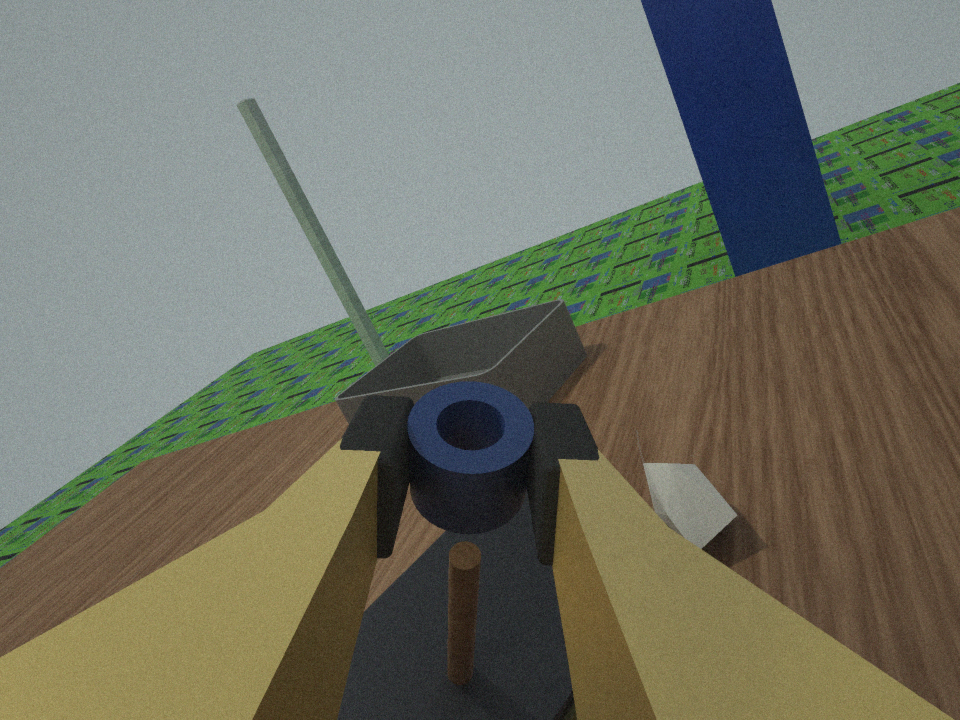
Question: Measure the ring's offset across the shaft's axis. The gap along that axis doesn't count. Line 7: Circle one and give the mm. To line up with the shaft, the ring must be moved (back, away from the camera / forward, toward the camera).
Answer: Back, away from the camera, 1.6 mm

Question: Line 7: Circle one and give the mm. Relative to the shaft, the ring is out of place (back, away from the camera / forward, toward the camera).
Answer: Forward, toward the camera, 1.6 mm
